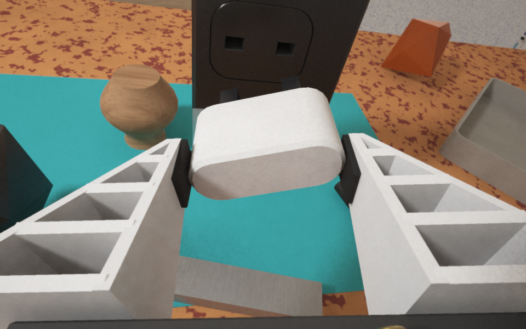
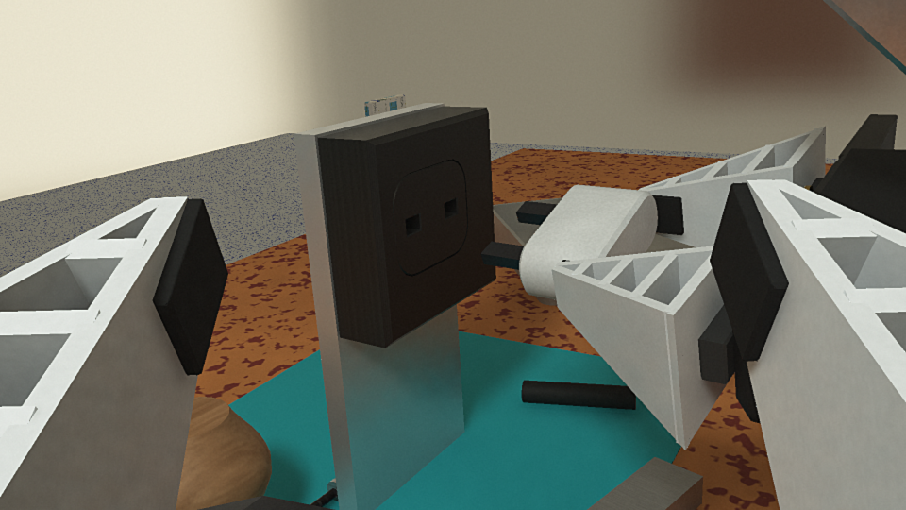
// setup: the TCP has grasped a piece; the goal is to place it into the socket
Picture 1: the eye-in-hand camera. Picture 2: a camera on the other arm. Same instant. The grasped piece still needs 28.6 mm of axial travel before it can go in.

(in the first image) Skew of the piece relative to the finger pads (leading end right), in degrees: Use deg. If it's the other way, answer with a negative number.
-2

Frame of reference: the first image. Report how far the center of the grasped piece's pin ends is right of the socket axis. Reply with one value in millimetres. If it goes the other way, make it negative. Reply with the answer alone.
-3

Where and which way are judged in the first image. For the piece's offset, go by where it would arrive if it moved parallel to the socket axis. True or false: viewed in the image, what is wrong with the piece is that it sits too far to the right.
False

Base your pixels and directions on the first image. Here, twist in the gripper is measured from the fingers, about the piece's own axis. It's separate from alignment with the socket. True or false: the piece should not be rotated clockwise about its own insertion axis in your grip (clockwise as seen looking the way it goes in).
False

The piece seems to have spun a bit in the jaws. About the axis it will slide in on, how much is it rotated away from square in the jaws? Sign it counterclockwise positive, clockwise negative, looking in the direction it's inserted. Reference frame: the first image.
10°

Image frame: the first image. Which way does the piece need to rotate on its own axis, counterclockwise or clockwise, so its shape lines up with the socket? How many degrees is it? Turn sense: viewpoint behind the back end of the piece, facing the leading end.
21 deg clockwise

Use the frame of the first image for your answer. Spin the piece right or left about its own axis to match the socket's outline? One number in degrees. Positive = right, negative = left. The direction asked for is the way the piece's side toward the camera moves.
21

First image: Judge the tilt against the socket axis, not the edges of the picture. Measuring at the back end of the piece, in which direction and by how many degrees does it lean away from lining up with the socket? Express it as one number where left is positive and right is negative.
+3°

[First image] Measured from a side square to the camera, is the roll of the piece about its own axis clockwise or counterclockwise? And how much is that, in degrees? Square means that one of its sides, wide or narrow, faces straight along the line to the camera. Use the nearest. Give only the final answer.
8 deg counterclockwise
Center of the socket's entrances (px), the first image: (260, 46)
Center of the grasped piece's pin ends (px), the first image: (259, 87)
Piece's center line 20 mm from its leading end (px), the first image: (262, 122)
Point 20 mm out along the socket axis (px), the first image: (265, 71)
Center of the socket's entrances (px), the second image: (433, 216)
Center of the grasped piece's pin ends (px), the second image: (504, 231)
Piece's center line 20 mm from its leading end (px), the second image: (560, 239)
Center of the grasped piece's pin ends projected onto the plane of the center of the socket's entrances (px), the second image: (429, 222)
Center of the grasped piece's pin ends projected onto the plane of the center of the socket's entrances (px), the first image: (254, 49)

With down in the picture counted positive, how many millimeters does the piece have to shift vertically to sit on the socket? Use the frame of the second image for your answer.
-2 mm

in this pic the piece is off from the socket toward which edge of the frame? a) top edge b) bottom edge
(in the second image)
b
